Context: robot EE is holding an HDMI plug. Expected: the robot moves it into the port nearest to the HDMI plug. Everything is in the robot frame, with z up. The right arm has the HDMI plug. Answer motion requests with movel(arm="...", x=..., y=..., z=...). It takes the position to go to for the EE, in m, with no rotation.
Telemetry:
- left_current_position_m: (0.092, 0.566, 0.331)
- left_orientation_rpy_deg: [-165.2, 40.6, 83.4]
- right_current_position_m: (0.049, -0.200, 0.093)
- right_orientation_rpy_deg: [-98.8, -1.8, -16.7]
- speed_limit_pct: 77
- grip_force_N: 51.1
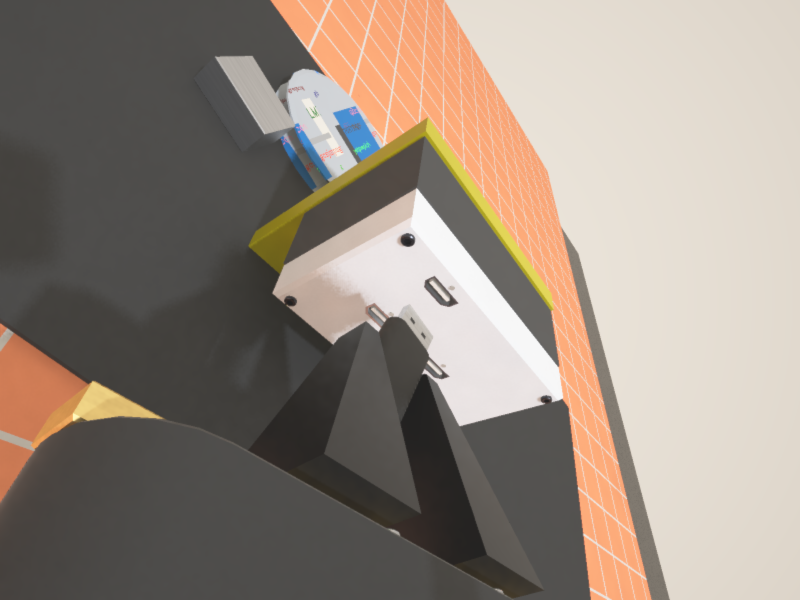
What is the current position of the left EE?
(0.092, 0.566, 0.331)
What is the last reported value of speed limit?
77%
